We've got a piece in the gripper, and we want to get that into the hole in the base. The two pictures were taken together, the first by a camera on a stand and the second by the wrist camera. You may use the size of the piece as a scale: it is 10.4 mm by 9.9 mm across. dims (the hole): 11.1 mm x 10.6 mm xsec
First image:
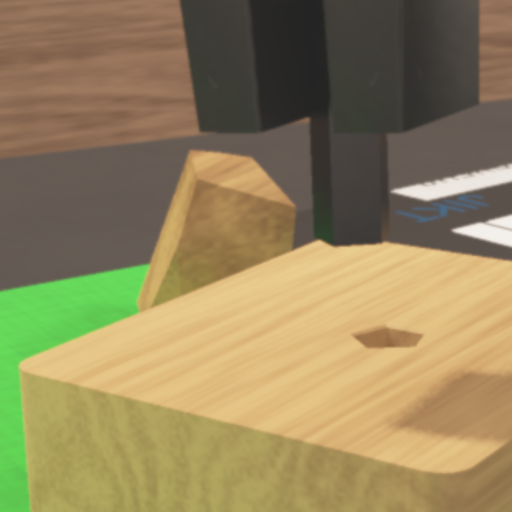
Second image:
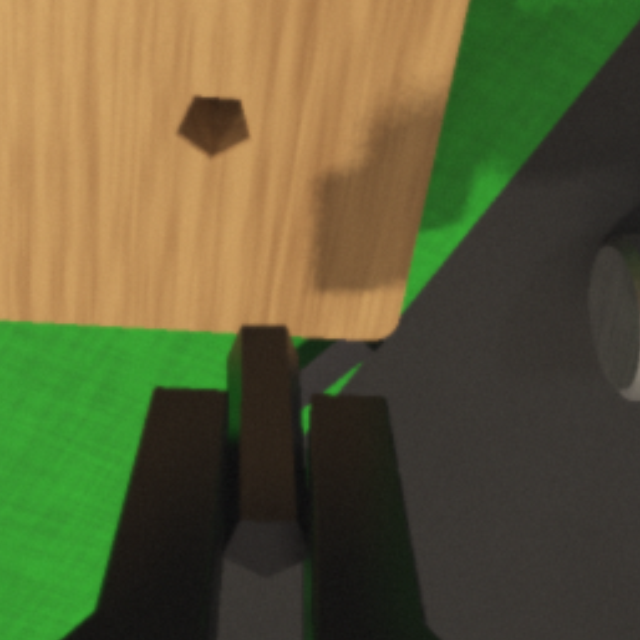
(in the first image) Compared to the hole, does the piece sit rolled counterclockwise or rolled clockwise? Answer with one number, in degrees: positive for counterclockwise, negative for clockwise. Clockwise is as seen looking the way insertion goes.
4.6

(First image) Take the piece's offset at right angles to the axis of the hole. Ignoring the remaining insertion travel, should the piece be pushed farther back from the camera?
Yes.
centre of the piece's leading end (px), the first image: [353, 238]
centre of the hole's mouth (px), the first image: [389, 336]
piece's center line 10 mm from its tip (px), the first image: [351, 165]
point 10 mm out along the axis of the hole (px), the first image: [388, 274]
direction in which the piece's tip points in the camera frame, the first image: [0.05, 0.97, 0.23]
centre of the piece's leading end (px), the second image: [263, 348]
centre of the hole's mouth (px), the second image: [215, 125]
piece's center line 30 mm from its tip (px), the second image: [266, 524]
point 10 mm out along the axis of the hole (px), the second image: [214, 162]
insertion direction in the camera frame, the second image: [-0.04, -0.48, 0.88]
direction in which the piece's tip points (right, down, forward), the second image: [-0.02, -0.46, 0.89]
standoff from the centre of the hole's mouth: 22 mm
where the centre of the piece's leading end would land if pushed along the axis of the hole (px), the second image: [258, 251]
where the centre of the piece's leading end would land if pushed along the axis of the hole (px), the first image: [356, 394]
